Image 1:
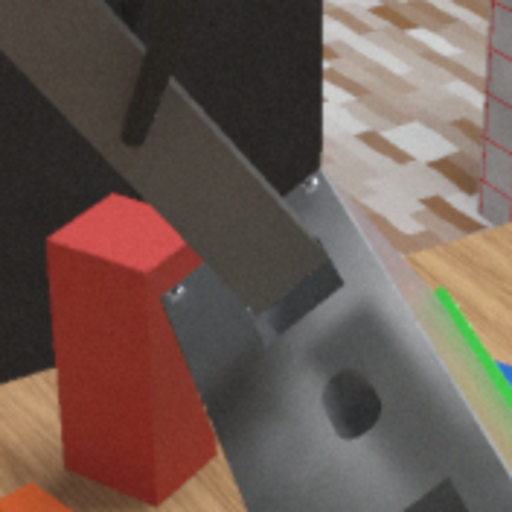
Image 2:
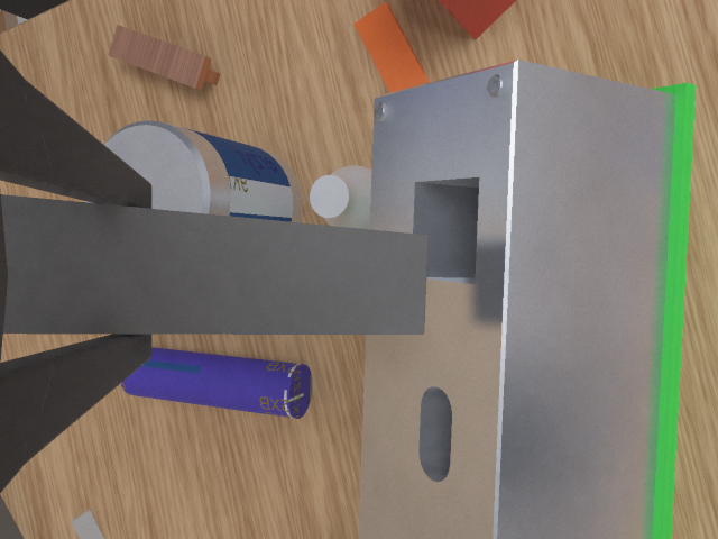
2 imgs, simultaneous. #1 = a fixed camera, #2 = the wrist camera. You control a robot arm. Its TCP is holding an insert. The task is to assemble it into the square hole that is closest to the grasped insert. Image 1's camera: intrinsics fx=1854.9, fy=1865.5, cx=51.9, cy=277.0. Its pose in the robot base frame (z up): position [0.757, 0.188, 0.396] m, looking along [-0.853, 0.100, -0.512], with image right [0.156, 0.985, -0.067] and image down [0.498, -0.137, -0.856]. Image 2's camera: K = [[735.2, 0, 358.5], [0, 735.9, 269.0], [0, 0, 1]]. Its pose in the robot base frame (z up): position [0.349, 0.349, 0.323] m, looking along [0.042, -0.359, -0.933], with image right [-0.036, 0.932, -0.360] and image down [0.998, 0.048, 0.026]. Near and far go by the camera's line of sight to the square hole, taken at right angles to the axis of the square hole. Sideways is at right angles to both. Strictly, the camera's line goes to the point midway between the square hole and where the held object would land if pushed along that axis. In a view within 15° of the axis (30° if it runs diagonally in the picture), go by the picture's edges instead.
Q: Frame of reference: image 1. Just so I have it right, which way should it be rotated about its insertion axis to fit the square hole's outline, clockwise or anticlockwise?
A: Clockwise
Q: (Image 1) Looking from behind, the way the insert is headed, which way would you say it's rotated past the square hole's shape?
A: Counterclockwise.
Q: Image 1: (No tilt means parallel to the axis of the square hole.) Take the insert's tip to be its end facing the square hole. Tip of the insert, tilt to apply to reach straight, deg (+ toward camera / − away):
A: -2°
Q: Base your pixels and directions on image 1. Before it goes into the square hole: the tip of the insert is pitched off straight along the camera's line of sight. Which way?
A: Toward the lens
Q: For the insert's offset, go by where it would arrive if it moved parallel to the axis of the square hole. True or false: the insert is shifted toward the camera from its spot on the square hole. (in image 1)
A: True
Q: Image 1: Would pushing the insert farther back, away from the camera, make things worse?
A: No
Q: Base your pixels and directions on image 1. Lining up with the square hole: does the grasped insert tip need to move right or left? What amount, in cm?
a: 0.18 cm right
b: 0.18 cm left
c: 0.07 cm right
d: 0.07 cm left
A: b
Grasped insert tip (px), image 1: [281, 269]
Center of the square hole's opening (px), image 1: [291, 290]
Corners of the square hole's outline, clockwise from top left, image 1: [241, 295], [316, 235], [345, 284], [265, 346]
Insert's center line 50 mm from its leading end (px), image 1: [160, 139]
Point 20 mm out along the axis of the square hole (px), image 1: [247, 243]
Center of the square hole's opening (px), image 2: [443, 230]
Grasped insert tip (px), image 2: [399, 284]
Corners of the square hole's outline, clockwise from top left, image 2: [414, 182], [479, 177], [474, 284], [411, 277]
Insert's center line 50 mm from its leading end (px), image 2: [206, 274]
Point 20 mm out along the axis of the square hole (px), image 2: [380, 227]
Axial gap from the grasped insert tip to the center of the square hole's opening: 1.64 cm
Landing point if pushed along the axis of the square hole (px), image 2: [450, 283]
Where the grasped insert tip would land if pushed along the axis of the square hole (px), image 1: [317, 307]
